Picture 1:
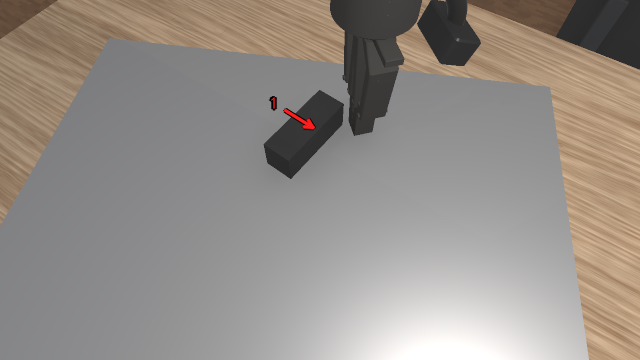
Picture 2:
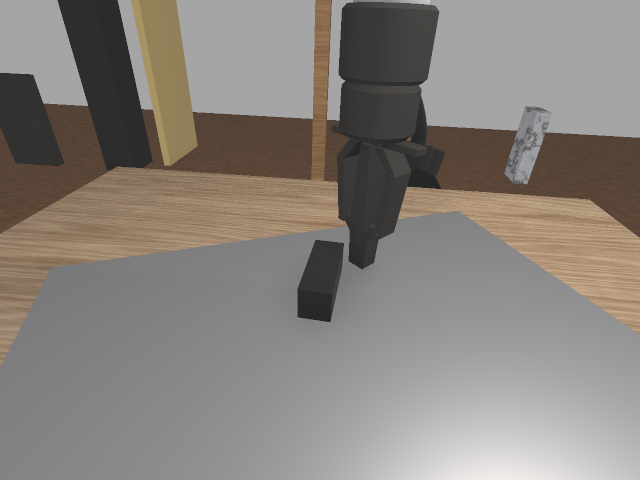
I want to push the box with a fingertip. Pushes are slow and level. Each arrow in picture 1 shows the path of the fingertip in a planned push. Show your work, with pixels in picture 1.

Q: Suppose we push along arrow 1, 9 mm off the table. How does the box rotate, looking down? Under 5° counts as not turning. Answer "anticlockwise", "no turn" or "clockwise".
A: Center of mass: [305, 133]
Path: [285, 110] to [313, 127]
Looking along the push, its line passes 13 mm left of the center of mass.
Pushing on the left turns it clockwise.
Answer: clockwise
